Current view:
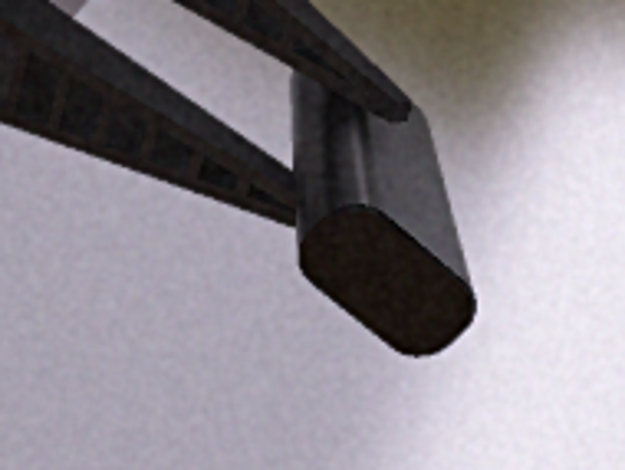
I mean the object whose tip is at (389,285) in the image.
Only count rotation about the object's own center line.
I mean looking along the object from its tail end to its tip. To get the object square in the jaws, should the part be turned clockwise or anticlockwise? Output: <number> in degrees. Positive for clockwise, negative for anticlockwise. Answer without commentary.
28

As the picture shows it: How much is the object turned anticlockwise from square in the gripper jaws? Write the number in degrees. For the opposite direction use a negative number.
-28

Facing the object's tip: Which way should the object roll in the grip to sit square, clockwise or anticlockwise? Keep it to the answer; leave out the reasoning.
anticlockwise

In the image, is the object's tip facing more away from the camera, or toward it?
toward

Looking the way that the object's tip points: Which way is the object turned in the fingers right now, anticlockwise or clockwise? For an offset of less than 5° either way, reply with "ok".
anticlockwise
